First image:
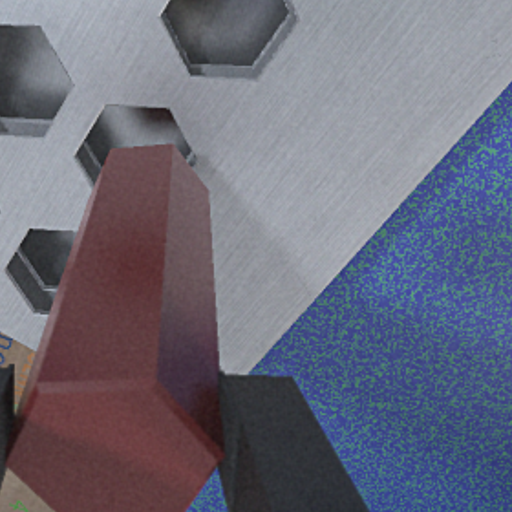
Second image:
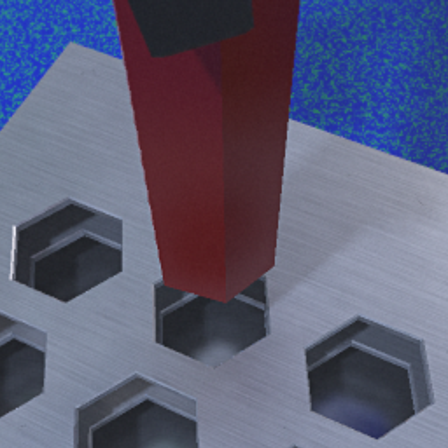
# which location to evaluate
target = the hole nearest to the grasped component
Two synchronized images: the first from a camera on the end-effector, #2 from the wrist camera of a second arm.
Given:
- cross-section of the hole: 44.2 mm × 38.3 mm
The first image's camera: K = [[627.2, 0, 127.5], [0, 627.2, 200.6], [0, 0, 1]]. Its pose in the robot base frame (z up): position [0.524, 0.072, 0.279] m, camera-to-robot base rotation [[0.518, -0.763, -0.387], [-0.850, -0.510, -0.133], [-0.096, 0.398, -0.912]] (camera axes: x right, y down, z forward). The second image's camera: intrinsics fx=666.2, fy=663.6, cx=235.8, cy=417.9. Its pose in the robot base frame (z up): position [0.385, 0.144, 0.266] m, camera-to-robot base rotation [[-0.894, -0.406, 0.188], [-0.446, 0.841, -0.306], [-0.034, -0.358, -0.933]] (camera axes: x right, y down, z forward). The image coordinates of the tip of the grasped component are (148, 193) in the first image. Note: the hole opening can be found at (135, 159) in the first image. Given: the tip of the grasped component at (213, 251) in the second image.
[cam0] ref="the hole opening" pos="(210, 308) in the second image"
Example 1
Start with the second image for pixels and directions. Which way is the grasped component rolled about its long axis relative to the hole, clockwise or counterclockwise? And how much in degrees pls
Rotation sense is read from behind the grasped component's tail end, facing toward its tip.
counterclockwise, 8°

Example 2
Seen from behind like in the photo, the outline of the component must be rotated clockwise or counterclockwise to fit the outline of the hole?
clockwise

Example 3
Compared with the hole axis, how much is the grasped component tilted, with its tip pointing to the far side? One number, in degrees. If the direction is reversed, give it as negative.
0

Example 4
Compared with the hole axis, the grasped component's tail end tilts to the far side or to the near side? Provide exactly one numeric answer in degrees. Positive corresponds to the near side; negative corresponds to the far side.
0

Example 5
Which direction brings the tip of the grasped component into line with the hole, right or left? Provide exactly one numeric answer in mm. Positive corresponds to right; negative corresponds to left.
-3

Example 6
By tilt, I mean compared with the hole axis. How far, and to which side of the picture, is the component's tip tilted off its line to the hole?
2° to the left

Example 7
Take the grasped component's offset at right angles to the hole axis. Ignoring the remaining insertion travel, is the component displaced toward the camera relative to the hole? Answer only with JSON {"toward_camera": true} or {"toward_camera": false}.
{"toward_camera": false}

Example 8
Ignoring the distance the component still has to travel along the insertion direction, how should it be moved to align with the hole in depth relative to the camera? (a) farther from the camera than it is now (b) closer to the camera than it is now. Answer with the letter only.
b

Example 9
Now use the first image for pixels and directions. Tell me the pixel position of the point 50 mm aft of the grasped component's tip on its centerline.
(135, 277)

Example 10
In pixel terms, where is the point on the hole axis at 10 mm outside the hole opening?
(132, 169)

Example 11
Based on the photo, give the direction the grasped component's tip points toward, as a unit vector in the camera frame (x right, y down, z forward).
[0.09, -0.43, 0.90]

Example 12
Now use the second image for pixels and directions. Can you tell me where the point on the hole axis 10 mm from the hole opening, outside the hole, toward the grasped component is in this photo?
(208, 292)

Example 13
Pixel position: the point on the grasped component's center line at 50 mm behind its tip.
(207, 126)

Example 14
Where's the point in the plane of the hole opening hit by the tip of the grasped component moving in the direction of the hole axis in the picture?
(217, 291)

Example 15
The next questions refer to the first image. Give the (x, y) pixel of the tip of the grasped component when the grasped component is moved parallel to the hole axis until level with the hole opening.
(152, 168)
